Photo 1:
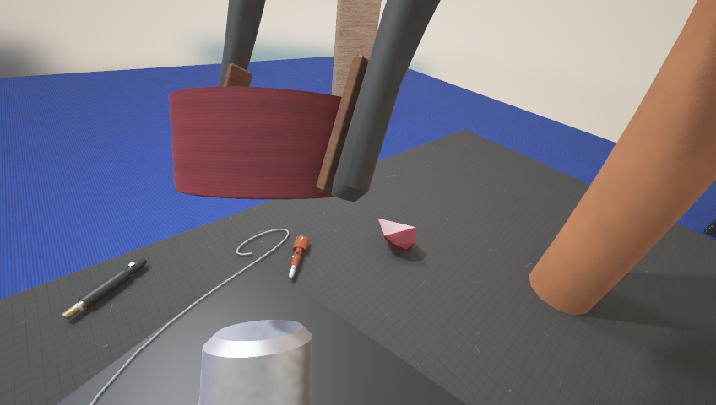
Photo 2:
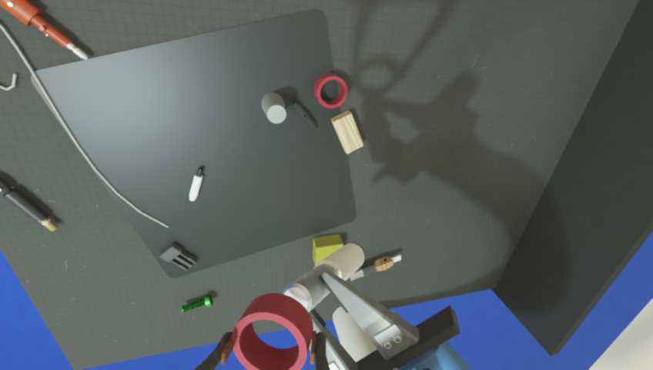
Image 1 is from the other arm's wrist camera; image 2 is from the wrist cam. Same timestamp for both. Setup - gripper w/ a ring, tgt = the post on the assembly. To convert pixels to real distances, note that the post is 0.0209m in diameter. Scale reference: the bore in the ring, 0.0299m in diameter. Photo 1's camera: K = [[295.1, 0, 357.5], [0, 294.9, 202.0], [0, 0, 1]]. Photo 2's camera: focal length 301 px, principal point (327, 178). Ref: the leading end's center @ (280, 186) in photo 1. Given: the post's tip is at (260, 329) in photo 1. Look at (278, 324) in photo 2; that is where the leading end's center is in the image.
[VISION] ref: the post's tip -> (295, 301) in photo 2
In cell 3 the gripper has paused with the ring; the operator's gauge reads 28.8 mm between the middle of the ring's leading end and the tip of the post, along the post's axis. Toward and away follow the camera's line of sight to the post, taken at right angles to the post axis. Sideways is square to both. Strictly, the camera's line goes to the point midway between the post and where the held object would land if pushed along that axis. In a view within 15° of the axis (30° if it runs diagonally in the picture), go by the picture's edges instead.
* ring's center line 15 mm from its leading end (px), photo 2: (269, 345)

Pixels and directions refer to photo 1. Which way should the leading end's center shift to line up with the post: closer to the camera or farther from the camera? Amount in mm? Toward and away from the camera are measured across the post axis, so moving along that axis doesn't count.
farther, 4.9 mm

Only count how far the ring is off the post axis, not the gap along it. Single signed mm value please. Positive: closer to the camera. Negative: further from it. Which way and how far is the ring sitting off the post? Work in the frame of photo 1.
4.9

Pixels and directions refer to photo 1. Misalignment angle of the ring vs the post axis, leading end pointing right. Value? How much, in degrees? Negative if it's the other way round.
+3

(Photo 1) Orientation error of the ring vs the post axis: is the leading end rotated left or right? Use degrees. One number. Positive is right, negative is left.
+3
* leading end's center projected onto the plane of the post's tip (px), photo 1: (277, 333)
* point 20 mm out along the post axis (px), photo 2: (278, 314)
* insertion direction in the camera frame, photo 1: [0.02, 0.99, -0.17]

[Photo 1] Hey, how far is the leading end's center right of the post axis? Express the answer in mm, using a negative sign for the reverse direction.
+3.1
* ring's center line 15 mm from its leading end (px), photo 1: (279, 112)
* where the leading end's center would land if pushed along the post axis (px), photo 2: (303, 303)

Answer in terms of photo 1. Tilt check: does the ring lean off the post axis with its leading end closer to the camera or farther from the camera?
farther

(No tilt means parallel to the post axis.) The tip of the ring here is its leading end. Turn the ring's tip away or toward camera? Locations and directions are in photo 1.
toward
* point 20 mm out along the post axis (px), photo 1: (264, 230)

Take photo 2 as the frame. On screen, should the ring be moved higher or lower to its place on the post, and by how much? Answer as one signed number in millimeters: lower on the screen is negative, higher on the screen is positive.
+4.0 mm

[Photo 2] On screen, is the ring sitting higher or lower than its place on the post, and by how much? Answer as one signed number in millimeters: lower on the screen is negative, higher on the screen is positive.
-4.0 mm
